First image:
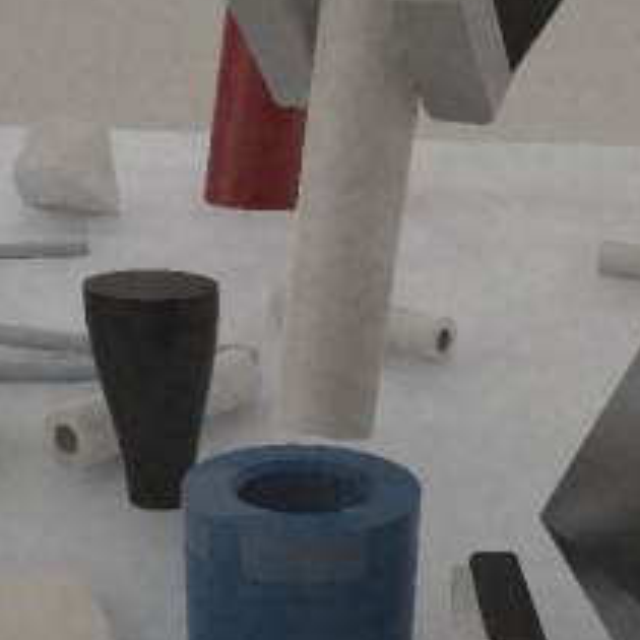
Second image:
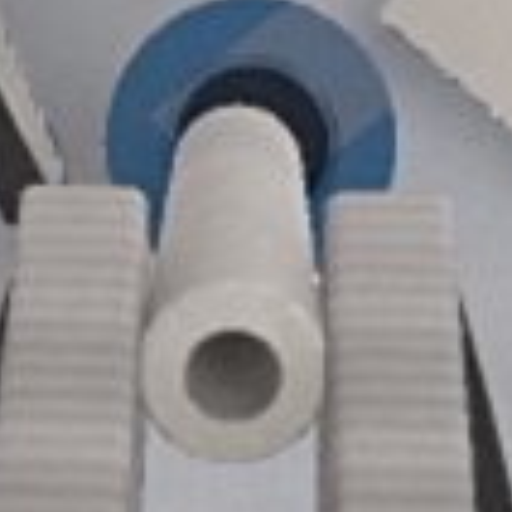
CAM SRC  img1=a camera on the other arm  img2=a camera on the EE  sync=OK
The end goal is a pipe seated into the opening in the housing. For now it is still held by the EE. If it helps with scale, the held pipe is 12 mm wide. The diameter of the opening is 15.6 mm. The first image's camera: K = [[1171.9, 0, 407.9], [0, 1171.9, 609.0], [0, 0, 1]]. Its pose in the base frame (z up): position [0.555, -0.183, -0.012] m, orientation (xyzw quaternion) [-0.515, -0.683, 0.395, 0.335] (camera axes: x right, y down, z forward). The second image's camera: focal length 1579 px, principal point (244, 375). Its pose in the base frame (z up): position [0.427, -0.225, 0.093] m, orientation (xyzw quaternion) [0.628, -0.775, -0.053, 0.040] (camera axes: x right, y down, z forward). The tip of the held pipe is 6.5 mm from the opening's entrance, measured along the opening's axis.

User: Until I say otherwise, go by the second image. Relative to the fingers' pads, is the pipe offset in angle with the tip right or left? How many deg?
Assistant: 0 degrees
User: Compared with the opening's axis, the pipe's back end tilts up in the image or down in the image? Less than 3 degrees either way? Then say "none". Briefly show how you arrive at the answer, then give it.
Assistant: Tip at (237, 169)
50 mm back along its center line: (233, 346)
If it were straight, that would be at (230, 171)
The difference has a component of 175.8 px down in the image
At about 15.68 px/mm, that's 175.8 / 15.68 = 11.2 mm
Its back end leans asin(11.2 / 50) = 13° that way, so its tip points up in the image
=> Down
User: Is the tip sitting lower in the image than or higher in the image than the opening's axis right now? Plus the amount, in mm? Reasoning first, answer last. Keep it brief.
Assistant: Tip at (237, 169), opening at (250, 145)
Gap along the axis ≈ 6.5 mm
Pushed straight in, it lands at (237, 169)
Its miss has a component of 24.1 px down in the image
Scale that way ≈ 10.3 px/mm
Offset = 24.1 / 10.3 = 2.3 mm
=> Lower, 2.3 mm
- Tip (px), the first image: (322, 430)
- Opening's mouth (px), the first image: (302, 485)
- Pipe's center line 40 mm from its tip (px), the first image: (368, 70)
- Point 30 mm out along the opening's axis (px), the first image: (305, 227)
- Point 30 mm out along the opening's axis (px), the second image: (250, 140)
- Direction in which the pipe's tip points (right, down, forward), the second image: [0.00, -0.35, 0.94]
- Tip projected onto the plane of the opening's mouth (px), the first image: (321, 481)
